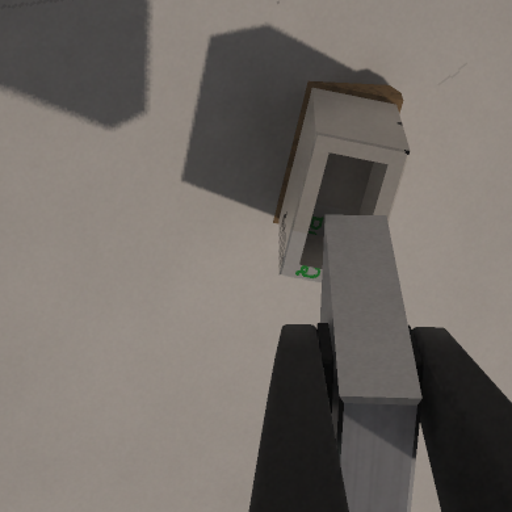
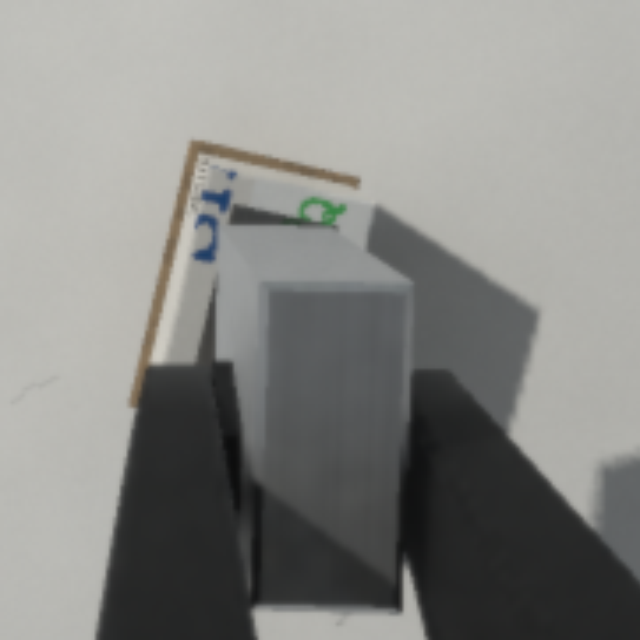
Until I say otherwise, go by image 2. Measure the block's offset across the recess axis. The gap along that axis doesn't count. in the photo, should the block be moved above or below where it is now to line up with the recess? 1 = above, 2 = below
2
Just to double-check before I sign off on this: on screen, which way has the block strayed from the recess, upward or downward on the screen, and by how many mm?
Upward, 1.0 mm
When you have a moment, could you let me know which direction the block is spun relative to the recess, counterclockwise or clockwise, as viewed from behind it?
Counterclockwise
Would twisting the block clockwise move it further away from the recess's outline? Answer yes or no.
No
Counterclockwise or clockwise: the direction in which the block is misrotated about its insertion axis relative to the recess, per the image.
counterclockwise
